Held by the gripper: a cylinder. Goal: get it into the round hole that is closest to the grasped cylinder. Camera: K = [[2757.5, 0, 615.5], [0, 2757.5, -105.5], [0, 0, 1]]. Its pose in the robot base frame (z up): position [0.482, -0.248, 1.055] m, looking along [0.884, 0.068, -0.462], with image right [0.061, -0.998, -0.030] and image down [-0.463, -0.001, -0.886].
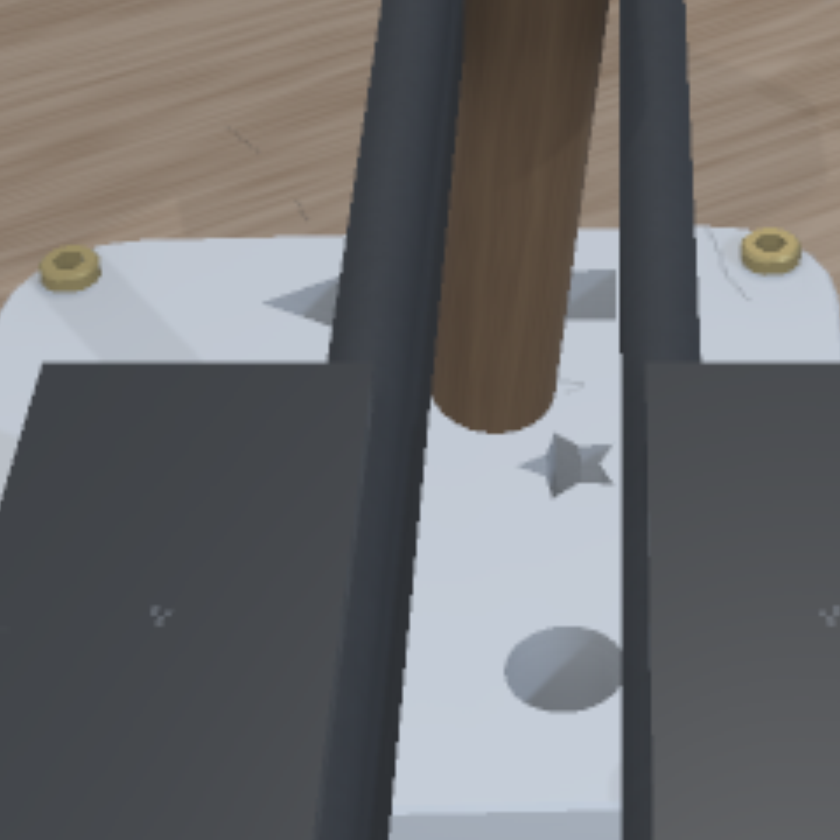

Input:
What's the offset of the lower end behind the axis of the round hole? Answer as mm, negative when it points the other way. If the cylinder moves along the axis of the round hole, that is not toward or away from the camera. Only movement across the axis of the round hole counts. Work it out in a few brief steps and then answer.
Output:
Lower end at [491, 388], round hole at [565, 668]
Gap along the axis ≈ 27.4 mm
Pushed straight in, it lands at [511, 704]
Its miss has a component of 31.8 px toward the viewer
Scale that way ≈ 10.16 px/mm
Offset = 31.8 / 10.16 = 3.1 mm
Answer: -3.1

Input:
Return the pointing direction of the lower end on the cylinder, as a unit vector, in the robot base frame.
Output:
[0.18, 0.15, -0.97]

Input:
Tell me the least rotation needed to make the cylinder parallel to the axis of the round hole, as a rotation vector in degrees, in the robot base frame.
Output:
[-8, 11, 0]

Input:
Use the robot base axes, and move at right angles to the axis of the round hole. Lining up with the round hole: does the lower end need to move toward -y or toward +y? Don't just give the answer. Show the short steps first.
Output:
Move to the right ≈ 3.9 mm, along [0.13, -0.99, 0.00]
Move away from the viewer ≈ 3.1 mm, along [0.99, 0.13, 0.00]
y: 3.9 × -0.99 + 3.1 × 0.13 = -3.5 mm
Answer: -y

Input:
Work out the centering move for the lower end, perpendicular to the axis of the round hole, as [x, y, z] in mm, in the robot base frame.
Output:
[3.6, -3.5, 0.0]

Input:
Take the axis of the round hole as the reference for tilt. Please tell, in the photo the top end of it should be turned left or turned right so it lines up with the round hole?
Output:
left

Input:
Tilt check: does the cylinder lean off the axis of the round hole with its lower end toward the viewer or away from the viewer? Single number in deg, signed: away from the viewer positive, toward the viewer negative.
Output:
12

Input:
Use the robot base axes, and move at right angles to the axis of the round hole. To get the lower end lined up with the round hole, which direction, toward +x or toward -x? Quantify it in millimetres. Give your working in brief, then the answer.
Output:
Move to the right ≈ 3.9 mm, along [0.13, -0.99, 0.00]
Move away from the viewer ≈ 3.1 mm, along [0.99, 0.13, 0.00]
x: 3.9 × 0.13 + 3.1 × 0.99 = 3.6 mm
Answer: 3.6 mm +x
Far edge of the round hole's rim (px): [562, 626]
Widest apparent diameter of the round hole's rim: 122 px
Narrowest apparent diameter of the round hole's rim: 86 px
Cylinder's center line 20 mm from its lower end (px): [517, 169]
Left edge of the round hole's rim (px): [504, 672]
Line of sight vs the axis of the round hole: 47°
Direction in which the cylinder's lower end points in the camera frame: [-0.11, 0.78, 0.62]
